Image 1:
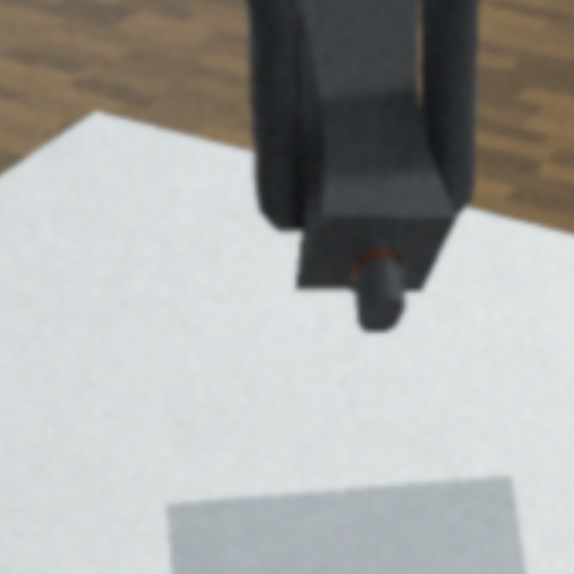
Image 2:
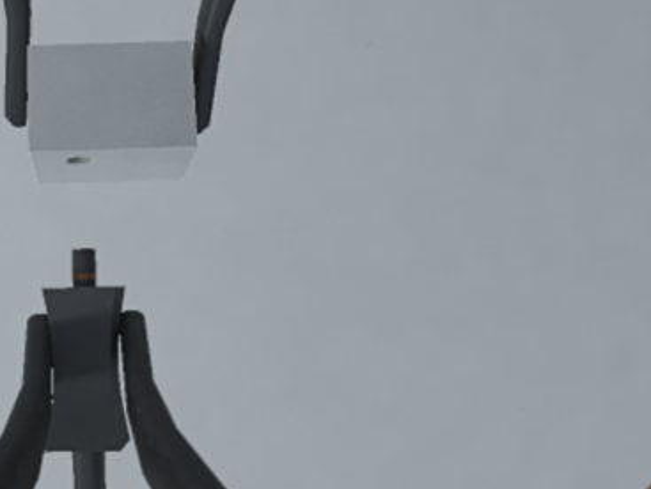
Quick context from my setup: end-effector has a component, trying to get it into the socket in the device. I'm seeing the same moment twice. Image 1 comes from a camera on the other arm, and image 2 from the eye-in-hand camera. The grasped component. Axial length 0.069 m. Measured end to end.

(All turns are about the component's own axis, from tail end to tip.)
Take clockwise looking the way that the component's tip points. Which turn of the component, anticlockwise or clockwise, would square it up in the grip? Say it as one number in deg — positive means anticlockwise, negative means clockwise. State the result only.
-9.5
